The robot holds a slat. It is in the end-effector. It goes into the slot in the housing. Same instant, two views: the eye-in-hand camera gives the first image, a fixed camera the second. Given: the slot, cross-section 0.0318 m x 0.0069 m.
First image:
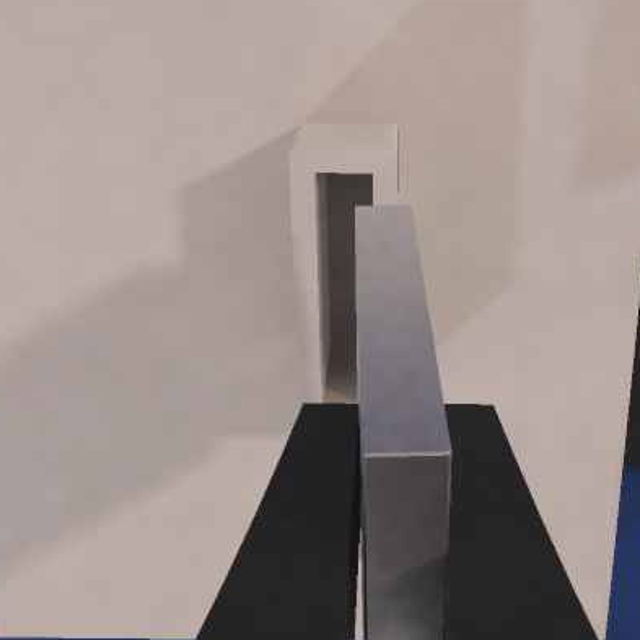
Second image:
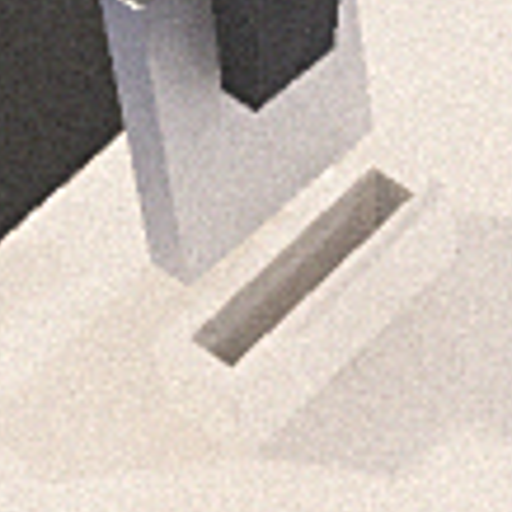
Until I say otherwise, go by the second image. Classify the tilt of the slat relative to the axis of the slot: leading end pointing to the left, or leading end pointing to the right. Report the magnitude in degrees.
1° left
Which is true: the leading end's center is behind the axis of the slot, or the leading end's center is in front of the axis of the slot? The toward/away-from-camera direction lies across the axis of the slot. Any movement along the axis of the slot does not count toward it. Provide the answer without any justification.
behind
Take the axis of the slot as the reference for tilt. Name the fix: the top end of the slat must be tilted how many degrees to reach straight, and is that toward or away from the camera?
5 degrees toward the camera
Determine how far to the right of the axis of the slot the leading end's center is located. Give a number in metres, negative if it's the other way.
-0.0029
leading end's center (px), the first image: (383, 329)
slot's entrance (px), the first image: (345, 295)
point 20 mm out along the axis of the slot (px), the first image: (336, 368)
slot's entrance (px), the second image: (303, 265)
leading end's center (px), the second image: (264, 196)
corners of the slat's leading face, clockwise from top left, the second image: (150, 263), (336, 107), (374, 130), (189, 288)
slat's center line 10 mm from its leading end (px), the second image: (255, 138)
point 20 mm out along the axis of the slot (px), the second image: (283, 162)
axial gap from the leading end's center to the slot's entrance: 0.0096 m
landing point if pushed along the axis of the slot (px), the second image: (274, 244)
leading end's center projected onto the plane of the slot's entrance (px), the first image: (384, 296)
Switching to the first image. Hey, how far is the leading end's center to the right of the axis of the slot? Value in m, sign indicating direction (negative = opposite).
0.0048
